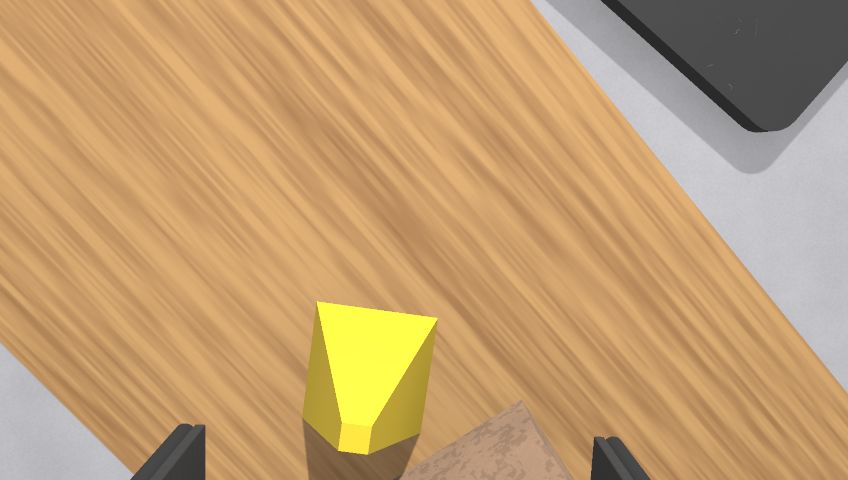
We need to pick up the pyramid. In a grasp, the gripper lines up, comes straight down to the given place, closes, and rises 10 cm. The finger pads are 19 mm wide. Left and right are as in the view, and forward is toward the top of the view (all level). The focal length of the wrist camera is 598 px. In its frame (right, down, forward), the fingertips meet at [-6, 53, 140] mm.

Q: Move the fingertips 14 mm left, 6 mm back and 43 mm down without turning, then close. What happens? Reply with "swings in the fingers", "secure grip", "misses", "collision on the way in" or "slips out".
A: secure grip

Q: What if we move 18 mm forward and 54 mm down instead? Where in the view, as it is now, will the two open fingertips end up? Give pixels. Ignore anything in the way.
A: [261, 325] and [542, 335]
